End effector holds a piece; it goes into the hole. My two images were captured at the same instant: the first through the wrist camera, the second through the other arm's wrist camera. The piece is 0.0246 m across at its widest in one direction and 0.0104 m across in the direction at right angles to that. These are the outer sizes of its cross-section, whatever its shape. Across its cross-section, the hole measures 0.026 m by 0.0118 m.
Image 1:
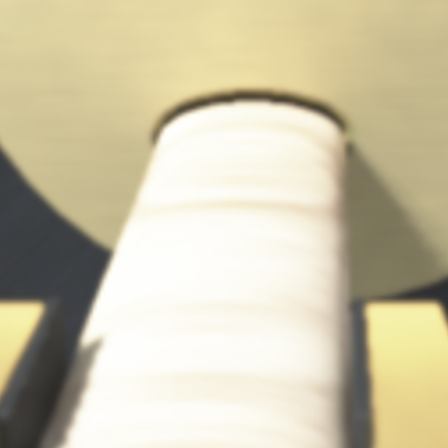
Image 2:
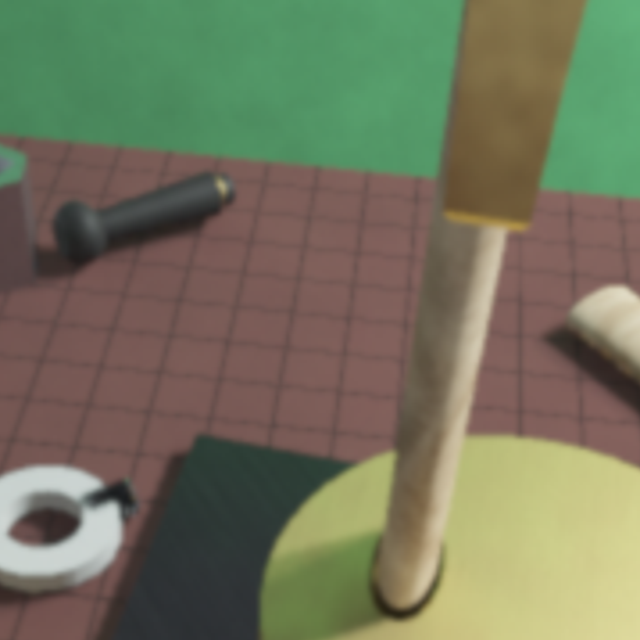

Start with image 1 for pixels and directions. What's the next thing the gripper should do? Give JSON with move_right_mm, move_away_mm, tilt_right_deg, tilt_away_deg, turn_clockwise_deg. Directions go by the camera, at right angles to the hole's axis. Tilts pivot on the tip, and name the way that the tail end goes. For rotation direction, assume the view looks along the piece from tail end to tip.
{"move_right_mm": 0.0, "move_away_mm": 0.0, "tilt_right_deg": 0, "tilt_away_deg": 0, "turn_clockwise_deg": 0}
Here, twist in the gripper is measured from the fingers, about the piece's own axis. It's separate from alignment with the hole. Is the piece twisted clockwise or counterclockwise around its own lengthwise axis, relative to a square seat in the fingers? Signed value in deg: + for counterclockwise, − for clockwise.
0
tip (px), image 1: (252, 142)
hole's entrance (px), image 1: (253, 137)
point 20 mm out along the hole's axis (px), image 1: (245, 180)
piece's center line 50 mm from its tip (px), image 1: (229, 270)
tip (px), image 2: (408, 557)
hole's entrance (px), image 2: (407, 565)
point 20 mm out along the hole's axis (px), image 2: (421, 485)
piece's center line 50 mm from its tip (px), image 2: (450, 325)
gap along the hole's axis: 2.3 mm
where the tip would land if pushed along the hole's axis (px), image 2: (407, 565)
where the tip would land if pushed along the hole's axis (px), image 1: (253, 137)
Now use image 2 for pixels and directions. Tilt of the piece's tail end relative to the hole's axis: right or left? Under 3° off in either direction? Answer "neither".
neither
